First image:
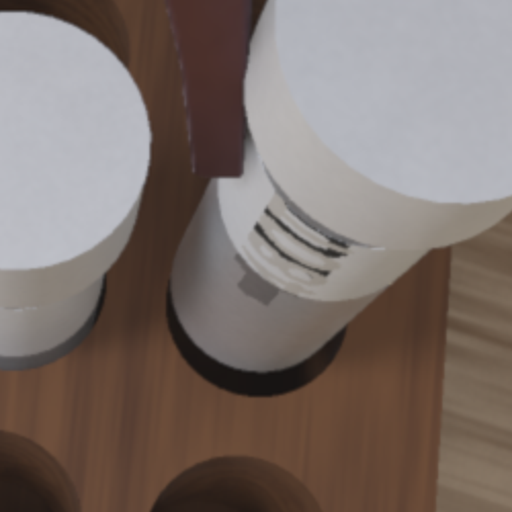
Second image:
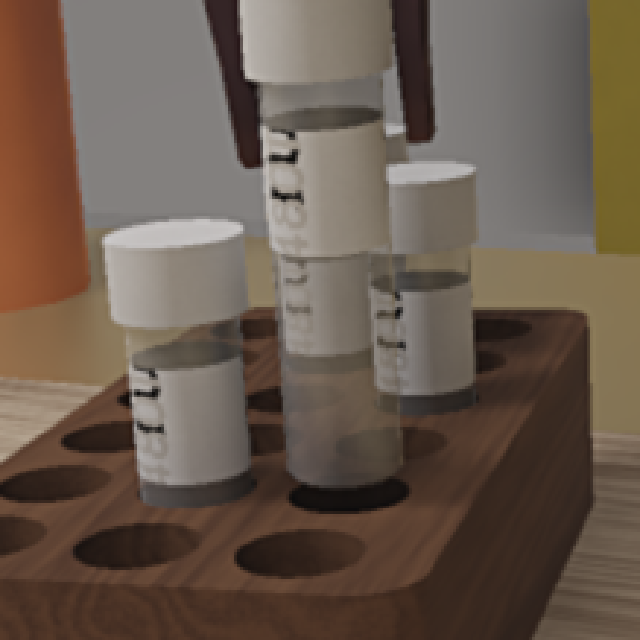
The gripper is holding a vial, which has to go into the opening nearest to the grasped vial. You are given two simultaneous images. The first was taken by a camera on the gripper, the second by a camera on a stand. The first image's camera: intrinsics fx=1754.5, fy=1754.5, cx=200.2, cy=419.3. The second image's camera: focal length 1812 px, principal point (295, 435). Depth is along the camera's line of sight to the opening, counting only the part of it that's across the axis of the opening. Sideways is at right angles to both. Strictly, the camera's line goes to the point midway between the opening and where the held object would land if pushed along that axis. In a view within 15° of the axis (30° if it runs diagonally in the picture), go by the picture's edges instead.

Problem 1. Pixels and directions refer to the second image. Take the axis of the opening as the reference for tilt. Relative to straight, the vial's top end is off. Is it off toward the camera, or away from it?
toward

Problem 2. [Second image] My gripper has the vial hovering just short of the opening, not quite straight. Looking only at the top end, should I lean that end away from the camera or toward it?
Away from the camera.

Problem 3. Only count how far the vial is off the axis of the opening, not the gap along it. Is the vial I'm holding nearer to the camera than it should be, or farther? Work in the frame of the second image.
It's farther than it should be.

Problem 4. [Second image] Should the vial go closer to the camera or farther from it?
Closer

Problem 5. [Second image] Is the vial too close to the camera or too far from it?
Too far
